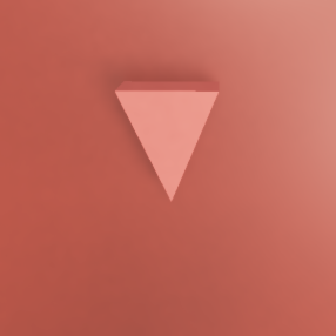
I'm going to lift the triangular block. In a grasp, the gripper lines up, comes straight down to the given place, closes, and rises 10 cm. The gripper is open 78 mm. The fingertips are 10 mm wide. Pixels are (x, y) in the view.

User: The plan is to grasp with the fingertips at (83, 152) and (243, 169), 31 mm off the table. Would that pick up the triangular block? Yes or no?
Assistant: No
